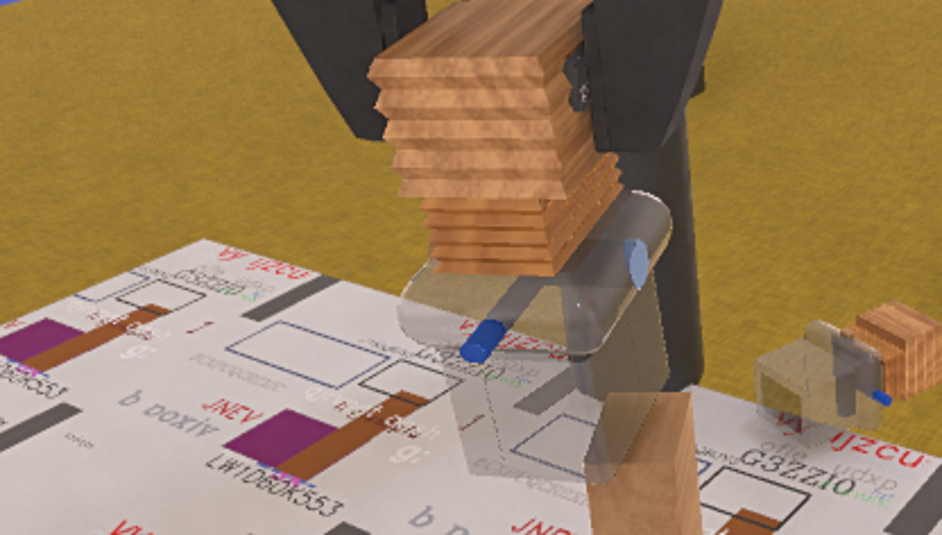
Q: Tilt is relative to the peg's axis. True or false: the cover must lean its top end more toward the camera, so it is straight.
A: False
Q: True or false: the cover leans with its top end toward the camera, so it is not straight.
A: True
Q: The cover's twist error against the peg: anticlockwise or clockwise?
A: The twist error is clockwise.
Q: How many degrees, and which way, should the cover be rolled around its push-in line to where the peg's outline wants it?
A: 10° counterclockwise.
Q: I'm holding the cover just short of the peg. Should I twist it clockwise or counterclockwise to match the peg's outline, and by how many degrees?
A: Counterclockwise, 10 degrees.
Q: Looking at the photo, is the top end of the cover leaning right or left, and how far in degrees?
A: Left, 3°
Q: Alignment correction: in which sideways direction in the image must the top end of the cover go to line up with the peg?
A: Right
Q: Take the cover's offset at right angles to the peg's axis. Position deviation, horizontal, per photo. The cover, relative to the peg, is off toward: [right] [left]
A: Left
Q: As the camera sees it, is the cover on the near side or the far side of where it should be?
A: the near side
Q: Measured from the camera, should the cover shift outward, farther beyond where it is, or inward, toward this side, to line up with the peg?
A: Outward
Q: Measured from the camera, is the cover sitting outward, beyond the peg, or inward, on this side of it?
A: Inward
